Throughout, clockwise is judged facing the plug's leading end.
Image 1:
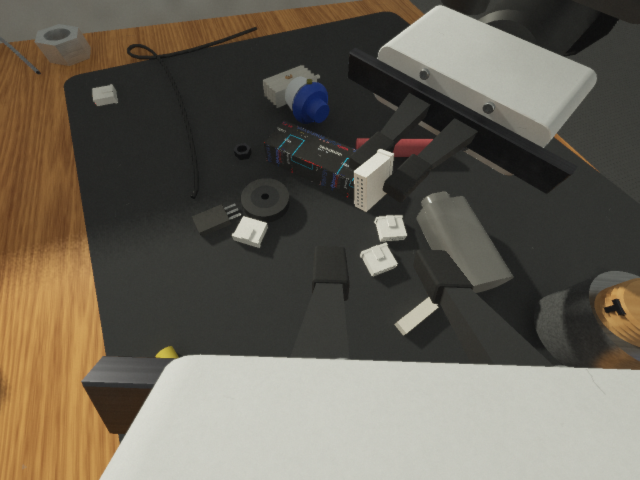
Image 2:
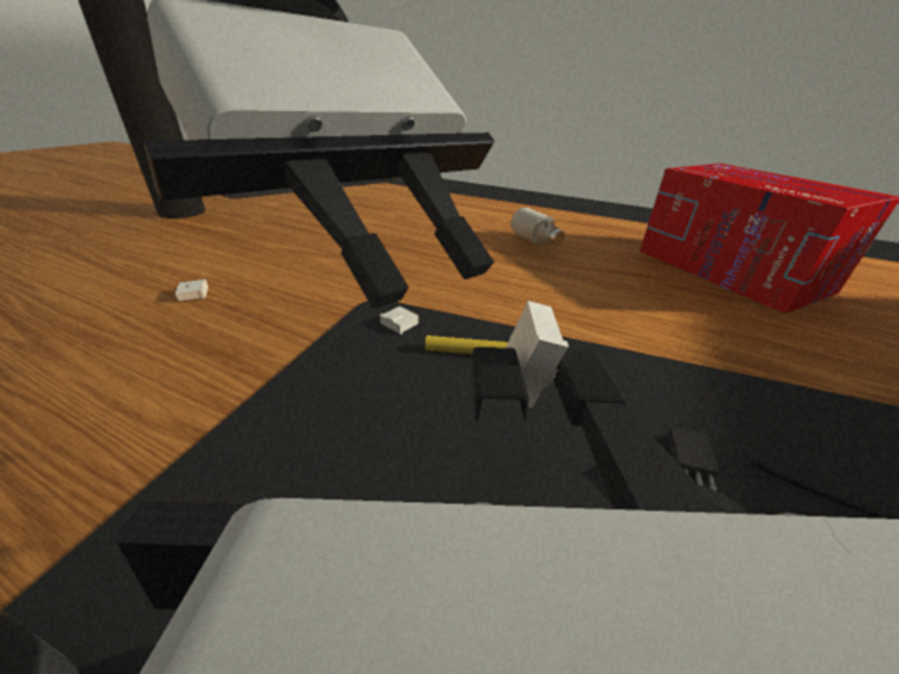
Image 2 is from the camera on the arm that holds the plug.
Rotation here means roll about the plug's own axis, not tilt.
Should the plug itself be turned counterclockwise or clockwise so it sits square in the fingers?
Clockwise
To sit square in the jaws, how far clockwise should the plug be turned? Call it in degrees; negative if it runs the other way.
14.8
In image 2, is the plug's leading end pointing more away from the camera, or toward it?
Away
